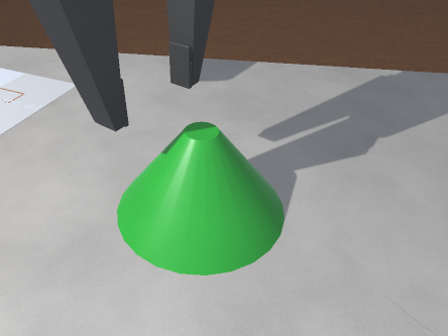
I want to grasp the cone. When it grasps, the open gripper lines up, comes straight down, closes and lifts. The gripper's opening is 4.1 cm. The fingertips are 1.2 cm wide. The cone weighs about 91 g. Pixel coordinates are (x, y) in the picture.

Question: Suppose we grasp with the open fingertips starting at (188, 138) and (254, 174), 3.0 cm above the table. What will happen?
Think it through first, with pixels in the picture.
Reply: Way in: a finger hits the cone at (180, 139).
Answer: A finger hits the cone on the way in.
